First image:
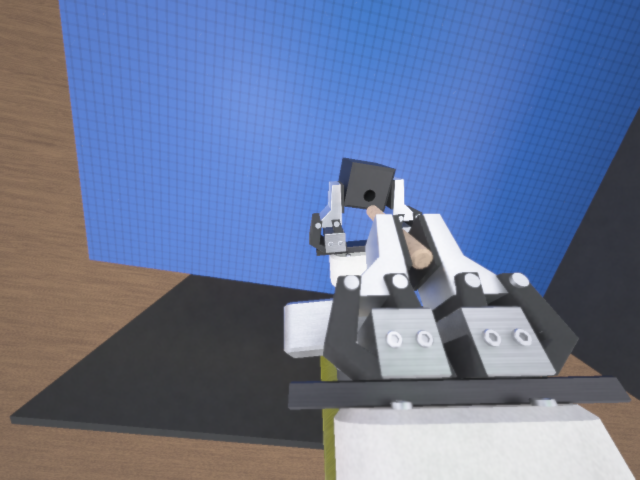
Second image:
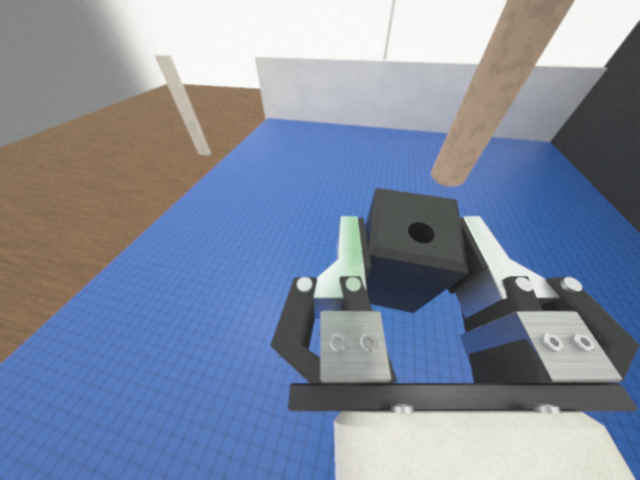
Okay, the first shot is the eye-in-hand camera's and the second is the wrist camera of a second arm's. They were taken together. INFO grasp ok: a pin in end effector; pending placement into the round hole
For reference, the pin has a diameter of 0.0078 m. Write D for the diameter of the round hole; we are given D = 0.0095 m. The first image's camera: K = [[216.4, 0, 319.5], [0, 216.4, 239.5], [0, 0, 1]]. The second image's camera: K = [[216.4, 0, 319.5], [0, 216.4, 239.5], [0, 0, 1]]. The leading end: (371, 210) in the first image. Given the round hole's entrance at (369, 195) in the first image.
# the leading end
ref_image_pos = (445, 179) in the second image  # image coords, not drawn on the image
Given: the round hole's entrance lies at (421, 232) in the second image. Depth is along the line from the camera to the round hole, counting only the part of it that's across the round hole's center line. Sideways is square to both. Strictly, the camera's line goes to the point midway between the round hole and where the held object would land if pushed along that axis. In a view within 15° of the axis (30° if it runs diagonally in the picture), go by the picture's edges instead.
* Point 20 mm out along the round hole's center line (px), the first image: (376, 202)
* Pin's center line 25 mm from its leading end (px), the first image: (382, 221)
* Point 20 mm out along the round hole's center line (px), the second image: (447, 192)
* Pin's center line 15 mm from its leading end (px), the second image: (479, 115)
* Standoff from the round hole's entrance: 28.0 mm
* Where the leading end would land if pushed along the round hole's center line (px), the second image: (408, 240)
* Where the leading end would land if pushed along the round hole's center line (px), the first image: (362, 200)

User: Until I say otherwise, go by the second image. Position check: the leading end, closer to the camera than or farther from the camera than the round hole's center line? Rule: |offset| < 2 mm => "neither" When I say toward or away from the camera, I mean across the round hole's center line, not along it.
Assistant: Closer

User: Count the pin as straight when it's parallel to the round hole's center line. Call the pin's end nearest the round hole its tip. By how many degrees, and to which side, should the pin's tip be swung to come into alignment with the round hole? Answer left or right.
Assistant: 4 degrees, left

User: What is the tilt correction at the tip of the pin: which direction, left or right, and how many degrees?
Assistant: Left, 4°

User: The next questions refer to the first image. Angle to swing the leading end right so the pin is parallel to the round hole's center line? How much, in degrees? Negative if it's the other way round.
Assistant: -2
